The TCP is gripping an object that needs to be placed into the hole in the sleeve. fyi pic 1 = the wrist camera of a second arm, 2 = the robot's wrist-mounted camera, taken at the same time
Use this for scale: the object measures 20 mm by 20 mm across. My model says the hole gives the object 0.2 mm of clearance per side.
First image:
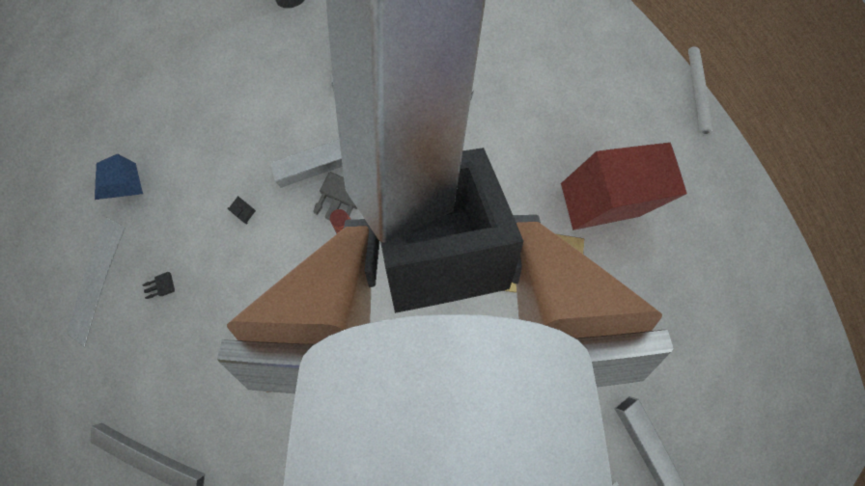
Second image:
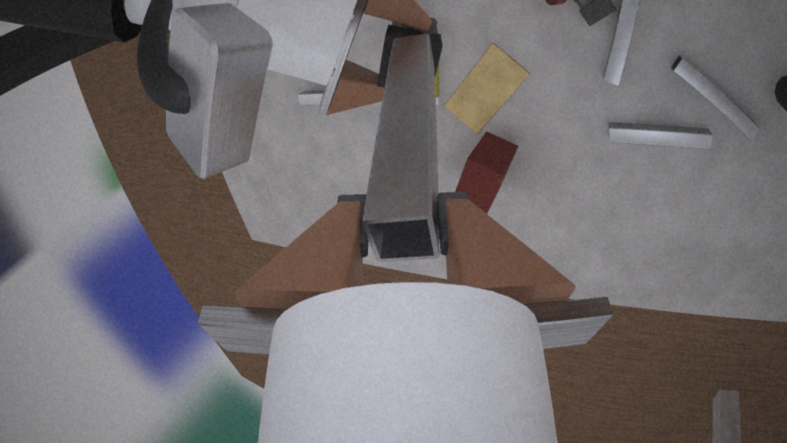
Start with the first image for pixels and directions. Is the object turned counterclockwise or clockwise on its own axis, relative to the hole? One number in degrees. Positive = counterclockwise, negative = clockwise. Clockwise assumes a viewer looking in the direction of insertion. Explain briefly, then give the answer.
Across its tip, its midline runs from x=361, y=214 to x=433, y=183
Matched to the hole, that would run from x=357, y=203 to x=438, y=193
So it's rolled about 20° counterclockwise
Answer: +20

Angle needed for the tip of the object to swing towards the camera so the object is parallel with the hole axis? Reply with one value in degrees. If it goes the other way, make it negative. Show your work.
Tip at x=398, y=198
30 mm back along its center line: x=399, y=94
If it were straight, that would be at x=387, y=96
The difference has a component of 1.6 px farther from the camera
At about 3.0 px/mm, that's 1.6 / 3.0 = 0.5 mm
Its back end leans asin(0.5 / 30) = 1° that way, so its tip points closer to the camera
Answer: -1

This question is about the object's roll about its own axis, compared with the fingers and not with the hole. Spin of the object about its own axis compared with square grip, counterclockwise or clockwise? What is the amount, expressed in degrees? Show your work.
Across its tip, its midline runs from x=361, y=214 to x=433, y=183
Square in the fingers, that would run from x=358, y=209 to x=436, y=187
So it's rolled about 9° counterclockwise
Answer: Counterclockwise, 9°

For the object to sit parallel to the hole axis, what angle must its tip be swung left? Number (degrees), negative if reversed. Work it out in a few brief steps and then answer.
Tip at x=398, y=198
30 mm back along its center line: x=399, y=94
If it were straight, that would be at x=387, y=96
The difference has a component of 12.4 px right
At about 5.25 px/mm, that's 12.4 / 5.25 = 2.4 mm
Its back end leans asin(2.4 / 30) = 5° that way, so its tip points left
Answer: -5

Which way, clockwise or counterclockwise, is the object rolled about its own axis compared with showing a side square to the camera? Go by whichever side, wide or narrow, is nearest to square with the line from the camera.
Counterclockwise
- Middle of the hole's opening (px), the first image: x=440, y=199
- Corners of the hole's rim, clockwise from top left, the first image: x=392, y=177, x=468, y=164, x=492, y=224, x=406, y=240
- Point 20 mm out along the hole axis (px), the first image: x=440, y=138
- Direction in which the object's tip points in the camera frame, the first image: [-0.06, 0.61, 0.79]
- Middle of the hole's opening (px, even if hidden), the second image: x=408, y=66
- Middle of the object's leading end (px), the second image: x=413, y=52
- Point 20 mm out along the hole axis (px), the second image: x=407, y=80
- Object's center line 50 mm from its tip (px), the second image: x=411, y=96
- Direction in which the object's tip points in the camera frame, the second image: [0.07, -0.73, 0.68]
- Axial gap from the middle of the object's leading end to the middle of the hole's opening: 2.1 mm
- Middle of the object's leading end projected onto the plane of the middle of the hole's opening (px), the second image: x=413, y=50
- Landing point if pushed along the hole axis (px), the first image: x=399, y=203

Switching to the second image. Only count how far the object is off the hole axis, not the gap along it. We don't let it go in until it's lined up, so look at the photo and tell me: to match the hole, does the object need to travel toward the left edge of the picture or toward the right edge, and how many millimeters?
Toward the left edge, 2.4 mm

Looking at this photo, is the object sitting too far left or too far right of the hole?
It's sitting too far right.
